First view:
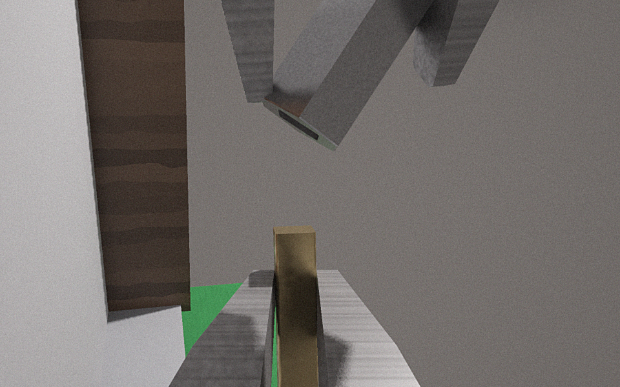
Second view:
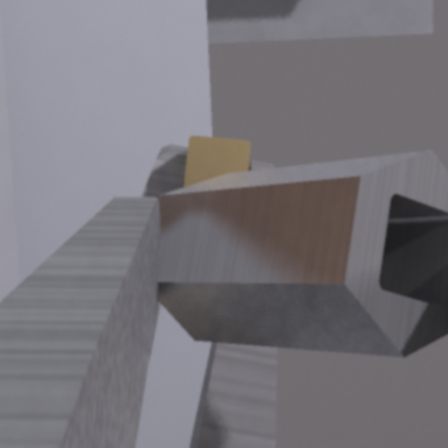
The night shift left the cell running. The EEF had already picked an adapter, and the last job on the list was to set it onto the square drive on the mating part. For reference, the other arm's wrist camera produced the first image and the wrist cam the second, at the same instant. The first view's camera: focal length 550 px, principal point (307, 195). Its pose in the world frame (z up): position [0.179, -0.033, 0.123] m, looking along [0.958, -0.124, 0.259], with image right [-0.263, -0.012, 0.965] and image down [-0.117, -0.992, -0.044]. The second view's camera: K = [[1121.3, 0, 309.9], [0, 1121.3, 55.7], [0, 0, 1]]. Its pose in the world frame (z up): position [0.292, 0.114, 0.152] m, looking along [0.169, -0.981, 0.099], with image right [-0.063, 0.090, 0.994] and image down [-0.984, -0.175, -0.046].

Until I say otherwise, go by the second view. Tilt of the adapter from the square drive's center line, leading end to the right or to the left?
Left
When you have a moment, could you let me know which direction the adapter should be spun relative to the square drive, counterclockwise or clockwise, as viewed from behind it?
Counterclockwise
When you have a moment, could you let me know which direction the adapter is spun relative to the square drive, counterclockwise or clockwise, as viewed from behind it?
Clockwise
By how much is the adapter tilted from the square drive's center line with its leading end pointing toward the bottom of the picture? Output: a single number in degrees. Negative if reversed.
0.7
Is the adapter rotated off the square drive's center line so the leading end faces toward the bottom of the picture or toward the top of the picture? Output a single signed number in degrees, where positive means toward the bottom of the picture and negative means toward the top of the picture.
0.7
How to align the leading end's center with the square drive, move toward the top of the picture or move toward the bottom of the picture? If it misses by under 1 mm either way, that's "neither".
Up
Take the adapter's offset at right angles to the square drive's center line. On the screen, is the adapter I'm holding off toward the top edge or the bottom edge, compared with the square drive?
bottom
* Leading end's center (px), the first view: (298, 125)
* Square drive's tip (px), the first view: (293, 229)
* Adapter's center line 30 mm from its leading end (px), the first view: (375, 7)
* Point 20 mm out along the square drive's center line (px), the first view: (292, 145)
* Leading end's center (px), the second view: (209, 255)
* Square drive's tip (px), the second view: (217, 168)
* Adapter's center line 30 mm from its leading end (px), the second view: (368, 251)
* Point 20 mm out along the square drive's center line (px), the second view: (217, 157)
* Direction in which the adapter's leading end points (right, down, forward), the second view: [-0.64, 0.15, 0.75]
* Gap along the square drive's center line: 24.8 mm
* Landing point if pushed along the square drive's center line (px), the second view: (210, 255)
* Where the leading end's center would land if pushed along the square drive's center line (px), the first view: (300, 240)
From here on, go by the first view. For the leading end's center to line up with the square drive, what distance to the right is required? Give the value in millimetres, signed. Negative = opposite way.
-1.5
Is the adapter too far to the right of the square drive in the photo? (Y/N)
Y
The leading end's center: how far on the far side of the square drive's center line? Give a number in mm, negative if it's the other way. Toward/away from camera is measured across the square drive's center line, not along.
-12.9
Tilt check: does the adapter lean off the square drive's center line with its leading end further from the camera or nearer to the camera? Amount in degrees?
Nearer, 8.0 degrees
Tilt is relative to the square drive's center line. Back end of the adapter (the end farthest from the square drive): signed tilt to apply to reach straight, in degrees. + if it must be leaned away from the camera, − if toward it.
-8.0°
